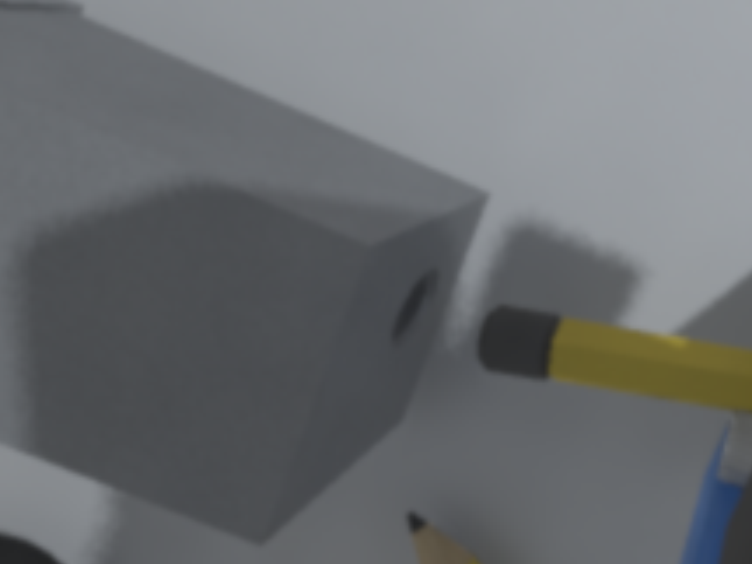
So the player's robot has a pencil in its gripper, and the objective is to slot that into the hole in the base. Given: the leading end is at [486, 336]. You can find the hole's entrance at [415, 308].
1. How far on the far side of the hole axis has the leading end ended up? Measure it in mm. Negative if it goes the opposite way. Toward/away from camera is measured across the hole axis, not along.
1.4
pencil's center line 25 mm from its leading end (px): [698, 373]
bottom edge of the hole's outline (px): [397, 342]
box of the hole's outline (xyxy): [394, 274, 435, 342]
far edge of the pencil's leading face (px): [494, 338]
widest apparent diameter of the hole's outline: 77 px
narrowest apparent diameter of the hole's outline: 21 px
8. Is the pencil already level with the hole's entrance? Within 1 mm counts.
no
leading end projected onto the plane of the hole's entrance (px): [419, 307]
